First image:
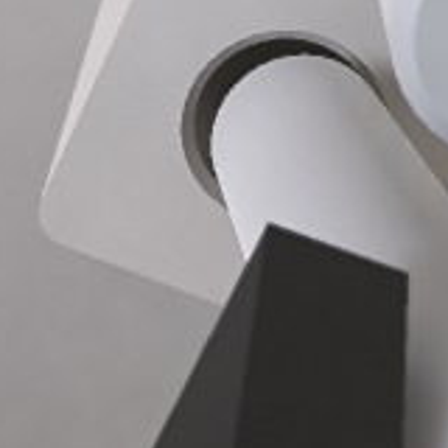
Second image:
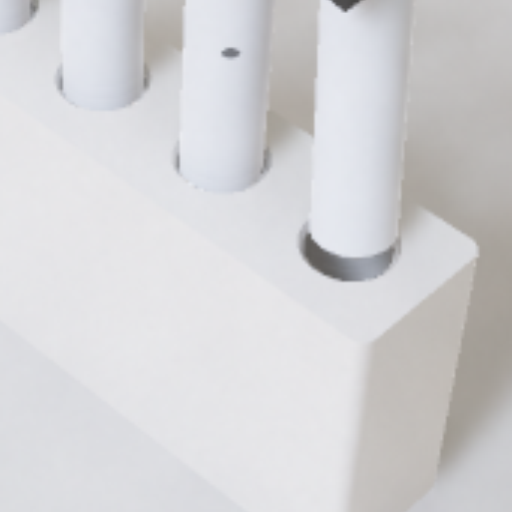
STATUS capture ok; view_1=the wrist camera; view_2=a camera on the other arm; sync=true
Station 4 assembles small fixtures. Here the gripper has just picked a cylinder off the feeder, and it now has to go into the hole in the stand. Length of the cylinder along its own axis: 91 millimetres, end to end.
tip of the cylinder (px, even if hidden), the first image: [297, 136]
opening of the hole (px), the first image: [285, 128]
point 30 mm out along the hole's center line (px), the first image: [290, 310]
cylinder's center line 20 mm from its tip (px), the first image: [343, 225]
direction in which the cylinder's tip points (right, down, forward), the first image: [-0.24, -0.14, 0.96]
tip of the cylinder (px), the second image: [353, 235]
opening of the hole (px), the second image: [349, 243]
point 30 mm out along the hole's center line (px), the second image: [367, 97]
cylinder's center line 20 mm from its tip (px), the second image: [360, 126]
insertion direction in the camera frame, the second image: [0.00, 0.68, 0.73]
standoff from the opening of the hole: 1 mm
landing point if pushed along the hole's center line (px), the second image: [352, 240]
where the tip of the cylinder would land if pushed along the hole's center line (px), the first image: [297, 132]
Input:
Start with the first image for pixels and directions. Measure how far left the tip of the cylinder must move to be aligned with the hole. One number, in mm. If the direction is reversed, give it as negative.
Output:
1
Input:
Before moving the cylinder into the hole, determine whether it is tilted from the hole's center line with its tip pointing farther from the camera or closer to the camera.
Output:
farther
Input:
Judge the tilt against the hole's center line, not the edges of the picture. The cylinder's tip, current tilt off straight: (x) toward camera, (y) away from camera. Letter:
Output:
y
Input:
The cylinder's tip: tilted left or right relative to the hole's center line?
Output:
left
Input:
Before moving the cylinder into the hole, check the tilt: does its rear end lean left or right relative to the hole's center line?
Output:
right
